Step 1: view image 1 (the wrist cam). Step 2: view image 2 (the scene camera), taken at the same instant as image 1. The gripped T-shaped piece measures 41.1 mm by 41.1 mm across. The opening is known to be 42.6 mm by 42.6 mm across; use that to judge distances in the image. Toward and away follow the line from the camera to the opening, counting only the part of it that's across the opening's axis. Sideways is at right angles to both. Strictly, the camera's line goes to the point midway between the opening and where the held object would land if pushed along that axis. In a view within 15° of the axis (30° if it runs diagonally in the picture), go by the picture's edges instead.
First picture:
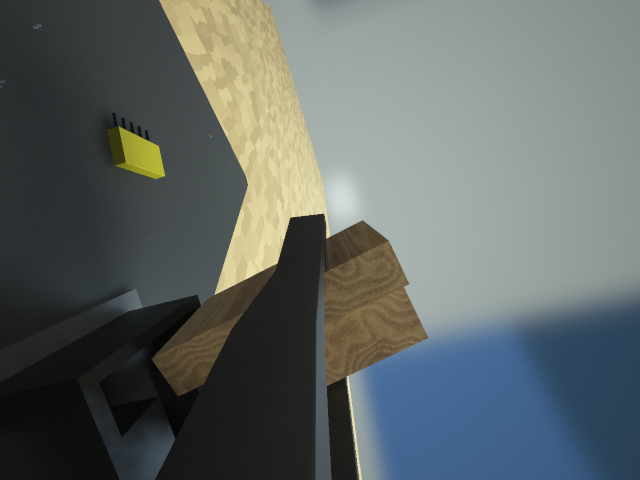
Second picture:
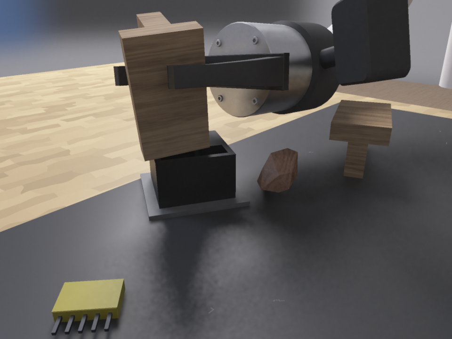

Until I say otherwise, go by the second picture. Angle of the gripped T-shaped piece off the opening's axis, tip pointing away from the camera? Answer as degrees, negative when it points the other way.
13

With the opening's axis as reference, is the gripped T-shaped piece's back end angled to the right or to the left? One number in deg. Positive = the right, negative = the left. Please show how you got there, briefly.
Tip at (170, 137)
50 mm back along its center line: (160, 63)
If it were straight, that would be at (164, 58)
The difference has a component of 3.7 px to the left
At about 1.72 px/mm, that's 3.7 / 1.72 = 2.2 mm
Its back end leans asin(2.2 / 50) = 3° that way, so its tip points to the right
Answer: -3

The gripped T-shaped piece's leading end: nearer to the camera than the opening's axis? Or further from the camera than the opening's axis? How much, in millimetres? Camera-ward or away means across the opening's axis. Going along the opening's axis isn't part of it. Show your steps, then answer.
The second picture: tip at (170, 137), opening at (188, 145)
The first picture: tip at (216, 368), opening at (181, 395)
Let g be the gap along the axis, d the offset away from the second picture's camera, and s the offset to the right in the second picture
s ≈ -11.8 mm
In the second picture it looks 5.3 mm out along the axis: 0.94 g + 0.35 d + 0.01 s = 5.3
In the first picture it looks -6.6 mm across the axis (down is positive): 0.91 d + 0.41 s = -6.6
Solving: g = 6.5 mm, d = -1.9 mm
Answer: nearer, 1.9 mm

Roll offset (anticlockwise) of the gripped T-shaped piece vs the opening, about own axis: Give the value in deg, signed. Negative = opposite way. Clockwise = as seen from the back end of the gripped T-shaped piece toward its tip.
4
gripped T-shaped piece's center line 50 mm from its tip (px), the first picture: (339, 308)
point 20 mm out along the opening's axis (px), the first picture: (238, 384)
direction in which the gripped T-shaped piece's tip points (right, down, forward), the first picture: [-0.89, 0.45, 0.05]
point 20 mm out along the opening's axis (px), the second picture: (187, 116)
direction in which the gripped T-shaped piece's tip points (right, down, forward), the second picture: [0.02, 0.80, 0.61]
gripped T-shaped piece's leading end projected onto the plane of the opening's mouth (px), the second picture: (170, 146)
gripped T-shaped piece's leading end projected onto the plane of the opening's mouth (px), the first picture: (200, 371)
